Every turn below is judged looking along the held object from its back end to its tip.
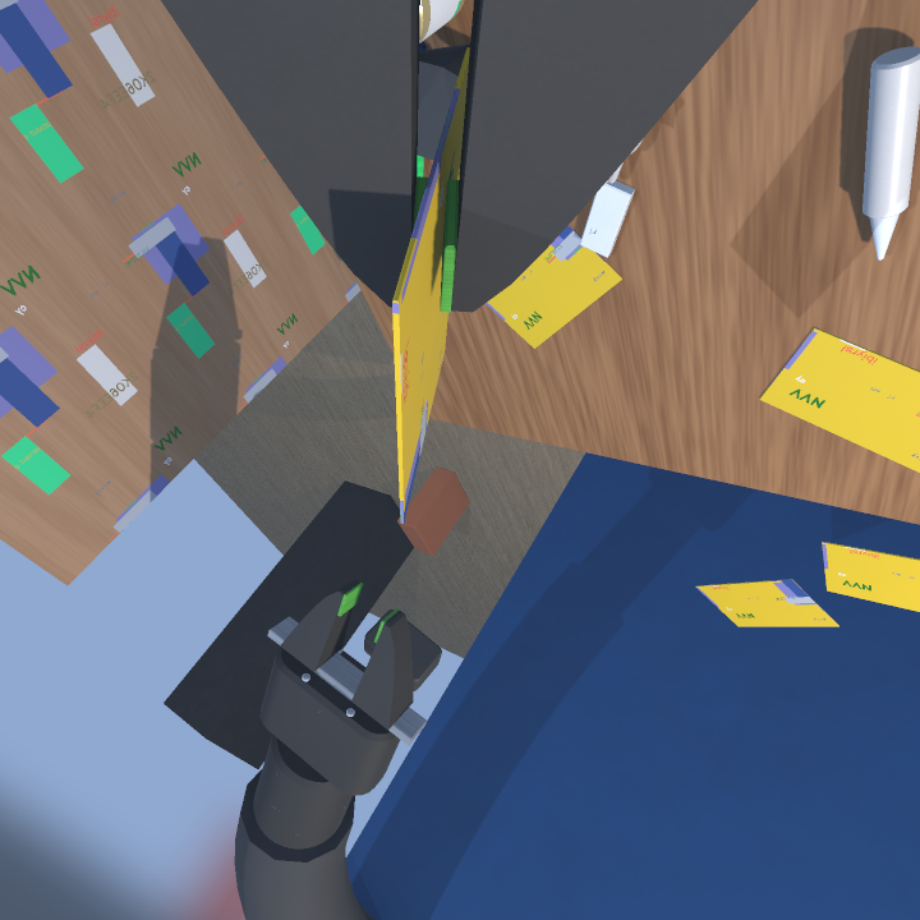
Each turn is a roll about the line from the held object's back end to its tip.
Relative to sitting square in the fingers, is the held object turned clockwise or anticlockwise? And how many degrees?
Clockwise, 9°
